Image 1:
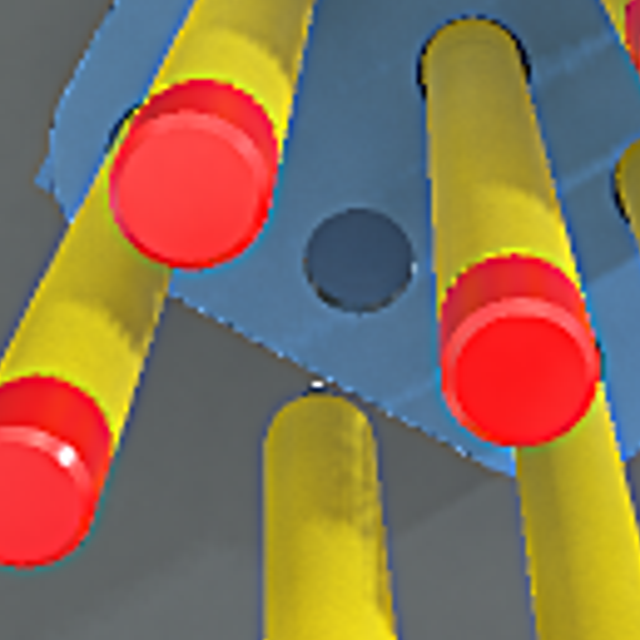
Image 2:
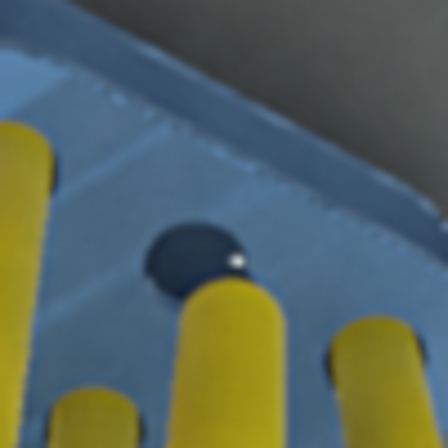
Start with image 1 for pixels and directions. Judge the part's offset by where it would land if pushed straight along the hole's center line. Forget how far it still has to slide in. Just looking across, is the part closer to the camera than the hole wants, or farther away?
farther away

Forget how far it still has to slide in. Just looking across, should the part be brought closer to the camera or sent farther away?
closer

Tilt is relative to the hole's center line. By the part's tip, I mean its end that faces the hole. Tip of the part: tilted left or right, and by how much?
Left by 3°

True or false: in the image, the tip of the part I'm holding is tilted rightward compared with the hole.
False

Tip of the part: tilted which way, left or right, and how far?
3° to the left

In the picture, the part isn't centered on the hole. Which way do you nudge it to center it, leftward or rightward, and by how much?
Rightward, 4.2 mm

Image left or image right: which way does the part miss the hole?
Image left

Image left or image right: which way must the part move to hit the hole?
Image right
